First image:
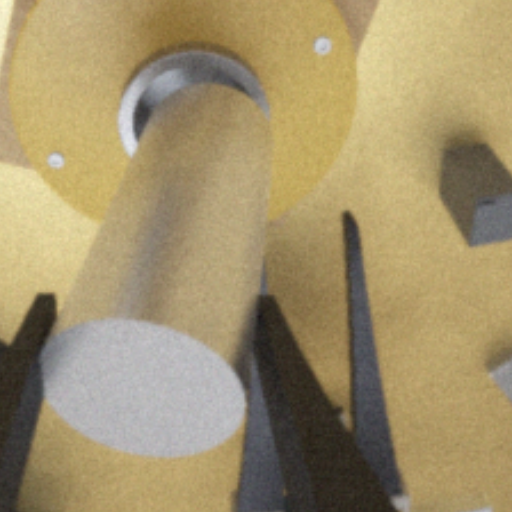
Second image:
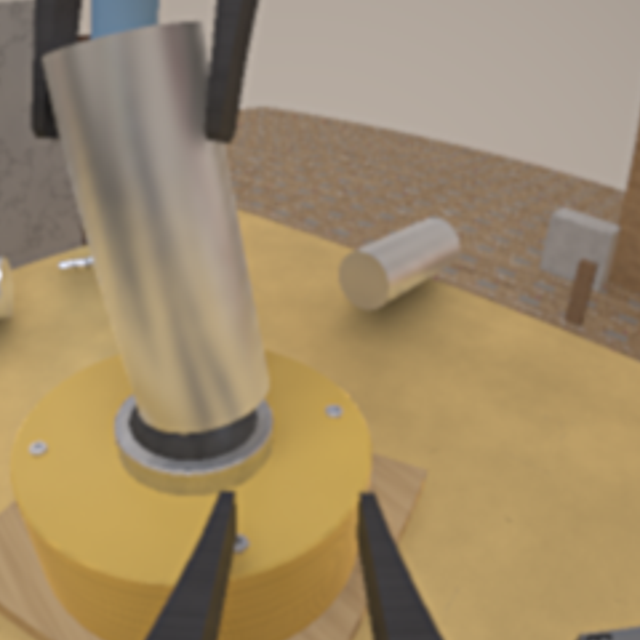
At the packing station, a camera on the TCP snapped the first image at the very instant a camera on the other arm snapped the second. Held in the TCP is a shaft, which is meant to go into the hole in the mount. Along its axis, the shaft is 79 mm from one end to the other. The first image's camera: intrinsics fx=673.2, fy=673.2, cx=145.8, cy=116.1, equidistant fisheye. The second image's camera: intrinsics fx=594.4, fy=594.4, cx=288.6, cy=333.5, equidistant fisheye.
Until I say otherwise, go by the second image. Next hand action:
Swing the shaft's tail end 9.9 degrees right and 4.3 degrees toward the camera, pivoting on its tip. Shift the shaft 3 mm left and 2 mm away from the camera. Then push it straight in.
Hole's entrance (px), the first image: (194, 123)
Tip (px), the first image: (209, 142)
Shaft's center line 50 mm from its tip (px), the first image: (173, 273)
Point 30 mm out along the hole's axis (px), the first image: (200, 188)
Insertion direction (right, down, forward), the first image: [0.02, -0.45, 0.89]
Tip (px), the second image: (203, 391)
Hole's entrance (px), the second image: (192, 417)
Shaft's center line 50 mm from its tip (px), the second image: (151, 180)
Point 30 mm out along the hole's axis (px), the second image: (185, 307)
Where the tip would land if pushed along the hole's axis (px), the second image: (205, 421)
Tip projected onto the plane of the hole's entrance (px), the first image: (207, 125)
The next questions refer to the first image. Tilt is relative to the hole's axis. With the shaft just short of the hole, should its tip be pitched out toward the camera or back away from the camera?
Out toward the camera
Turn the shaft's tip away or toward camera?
toward
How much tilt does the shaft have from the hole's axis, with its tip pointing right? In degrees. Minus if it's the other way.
10.6
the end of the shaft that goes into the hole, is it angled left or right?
right
